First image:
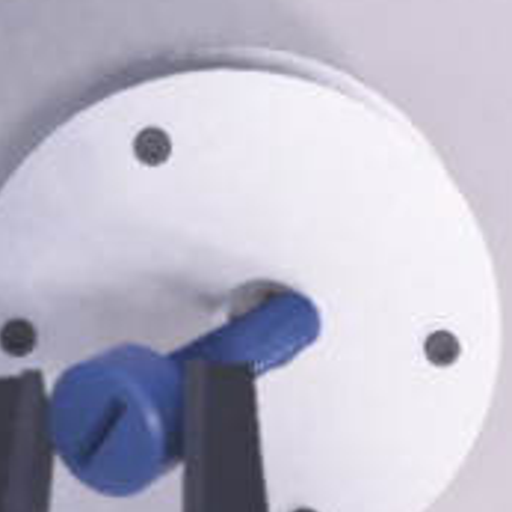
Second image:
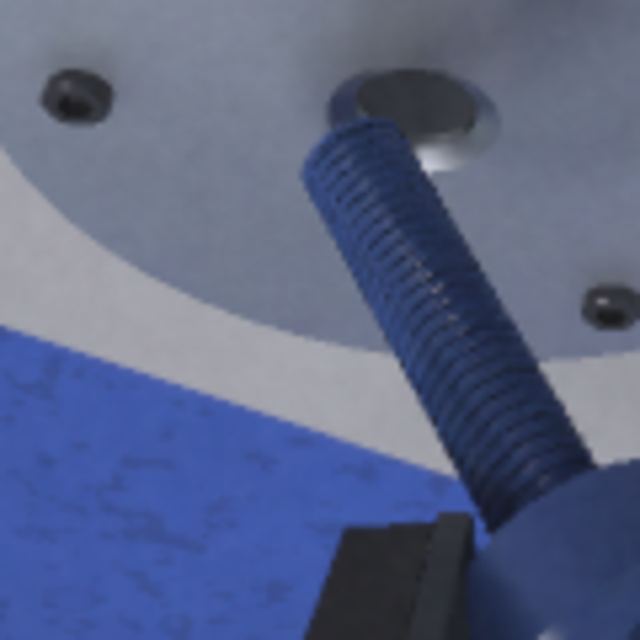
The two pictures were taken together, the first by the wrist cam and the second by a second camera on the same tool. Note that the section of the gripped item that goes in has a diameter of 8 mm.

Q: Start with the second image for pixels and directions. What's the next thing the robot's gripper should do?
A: Tilt the gripped item's back end 30° to the left and 9° away from the viewer, pivoting on its leading end. Move the gripped item 4 mm to the right and 2 mm toward the viewer. Then slide it straight in.
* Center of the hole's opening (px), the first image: (262, 325)
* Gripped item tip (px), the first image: (296, 319)
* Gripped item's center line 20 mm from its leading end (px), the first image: (213, 366)
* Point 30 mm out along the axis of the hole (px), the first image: (264, 406)
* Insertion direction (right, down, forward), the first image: [-0.04, -0.27, 0.96]
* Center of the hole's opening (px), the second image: (414, 120)
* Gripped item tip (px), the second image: (351, 154)
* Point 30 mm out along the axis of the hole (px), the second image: (349, 509)
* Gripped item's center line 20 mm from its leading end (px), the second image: (466, 360)
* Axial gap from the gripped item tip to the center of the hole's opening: 2 mm
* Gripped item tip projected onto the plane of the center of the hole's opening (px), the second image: (355, 132)
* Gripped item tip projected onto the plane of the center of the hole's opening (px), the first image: (296, 314)
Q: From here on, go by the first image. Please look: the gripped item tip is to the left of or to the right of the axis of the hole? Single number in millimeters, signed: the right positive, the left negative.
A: +5
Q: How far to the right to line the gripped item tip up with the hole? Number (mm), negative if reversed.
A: -5
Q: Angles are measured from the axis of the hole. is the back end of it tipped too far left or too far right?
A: left
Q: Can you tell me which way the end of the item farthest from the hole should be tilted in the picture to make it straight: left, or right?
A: Right
